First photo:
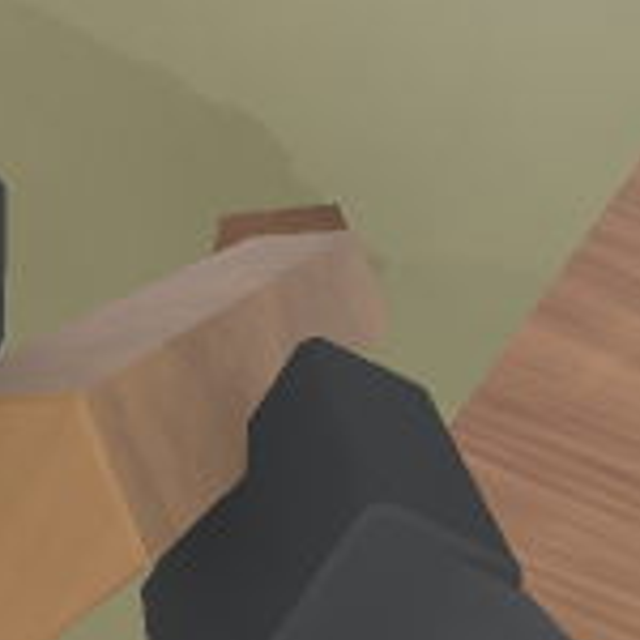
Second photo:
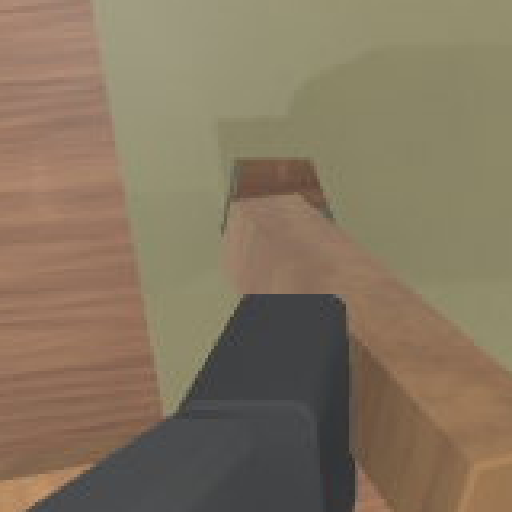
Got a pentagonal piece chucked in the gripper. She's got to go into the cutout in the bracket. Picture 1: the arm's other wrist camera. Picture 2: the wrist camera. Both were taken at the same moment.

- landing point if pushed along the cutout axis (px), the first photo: x=301, y=270
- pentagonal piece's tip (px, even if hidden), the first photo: x=309, y=302
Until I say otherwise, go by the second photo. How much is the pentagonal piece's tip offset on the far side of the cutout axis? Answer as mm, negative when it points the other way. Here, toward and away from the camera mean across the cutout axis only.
2
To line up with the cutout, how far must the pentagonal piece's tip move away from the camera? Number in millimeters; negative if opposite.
-2
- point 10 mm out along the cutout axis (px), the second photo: x=272, y=228
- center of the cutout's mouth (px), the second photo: x=276, y=210
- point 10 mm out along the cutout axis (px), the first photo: x=291, y=316
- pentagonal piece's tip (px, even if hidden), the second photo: x=268, y=242
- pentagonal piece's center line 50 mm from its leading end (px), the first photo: x=159, y=408
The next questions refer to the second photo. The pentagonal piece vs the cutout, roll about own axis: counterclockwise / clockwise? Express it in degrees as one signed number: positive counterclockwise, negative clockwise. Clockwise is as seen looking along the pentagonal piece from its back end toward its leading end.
1
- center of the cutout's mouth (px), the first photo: x=285, y=283
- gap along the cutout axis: 10 mm
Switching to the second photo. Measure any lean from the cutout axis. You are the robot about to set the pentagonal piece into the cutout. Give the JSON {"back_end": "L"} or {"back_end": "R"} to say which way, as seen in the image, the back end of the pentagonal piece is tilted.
{"back_end": "R"}
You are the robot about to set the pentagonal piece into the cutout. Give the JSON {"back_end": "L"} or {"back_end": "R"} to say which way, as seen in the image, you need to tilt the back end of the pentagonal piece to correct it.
{"back_end": "L"}
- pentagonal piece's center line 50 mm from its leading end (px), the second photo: x=392, y=377
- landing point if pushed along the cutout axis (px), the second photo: x=273, y=223
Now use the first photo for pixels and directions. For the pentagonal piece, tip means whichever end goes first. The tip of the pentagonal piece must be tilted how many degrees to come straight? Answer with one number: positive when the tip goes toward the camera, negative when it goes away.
+14°
